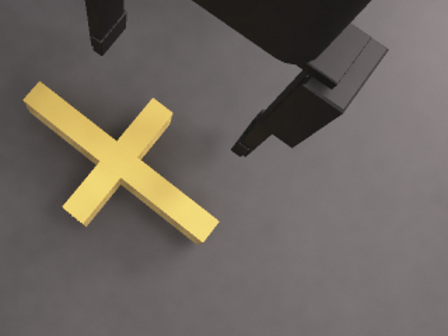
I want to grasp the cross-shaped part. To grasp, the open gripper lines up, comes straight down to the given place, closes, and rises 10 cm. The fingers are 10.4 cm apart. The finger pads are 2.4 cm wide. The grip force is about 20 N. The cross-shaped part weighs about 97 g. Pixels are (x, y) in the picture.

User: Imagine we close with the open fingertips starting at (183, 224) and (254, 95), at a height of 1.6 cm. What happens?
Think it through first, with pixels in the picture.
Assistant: Way in: a finger hits the cross-shaped part at (167, 214).
Answer: A finger hits the cross-shaped part on the way in.
